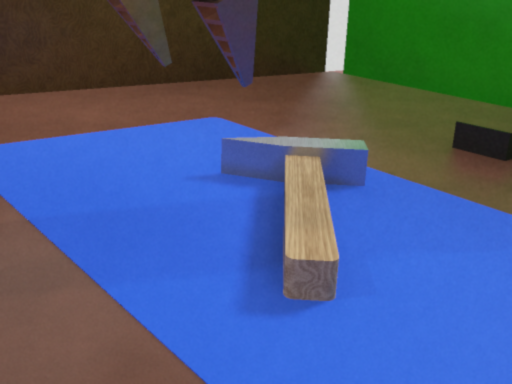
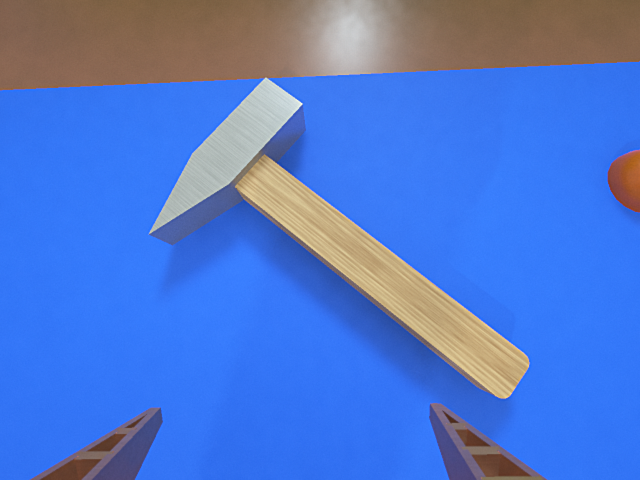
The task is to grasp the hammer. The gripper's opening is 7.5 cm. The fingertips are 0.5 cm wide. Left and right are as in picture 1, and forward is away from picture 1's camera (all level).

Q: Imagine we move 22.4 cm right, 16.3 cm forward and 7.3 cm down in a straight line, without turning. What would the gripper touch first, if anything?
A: Nothing
